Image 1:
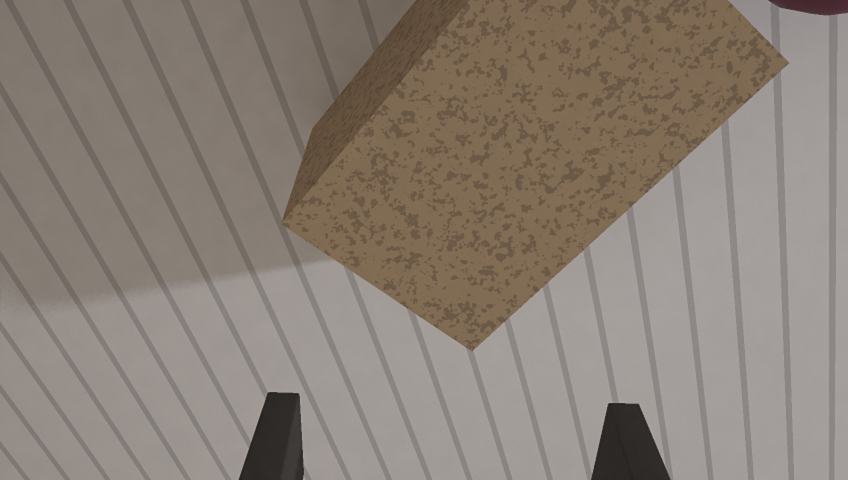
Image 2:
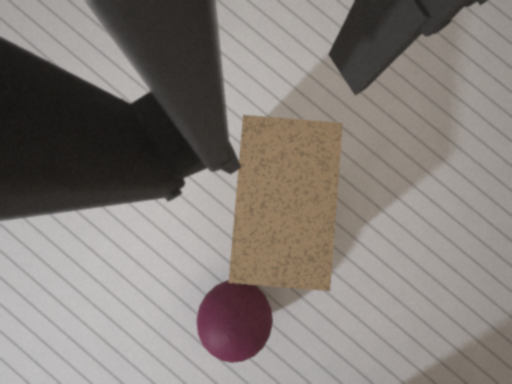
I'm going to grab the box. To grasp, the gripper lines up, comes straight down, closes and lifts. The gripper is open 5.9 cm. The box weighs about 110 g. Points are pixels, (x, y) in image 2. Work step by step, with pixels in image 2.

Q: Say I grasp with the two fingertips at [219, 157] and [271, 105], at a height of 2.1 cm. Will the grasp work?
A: Way in: clear.
The fingers overlap it by 4.2 cm from their tips.
They meet a corner or a slope.
That's too steep for friction to hold.
Answer: No.
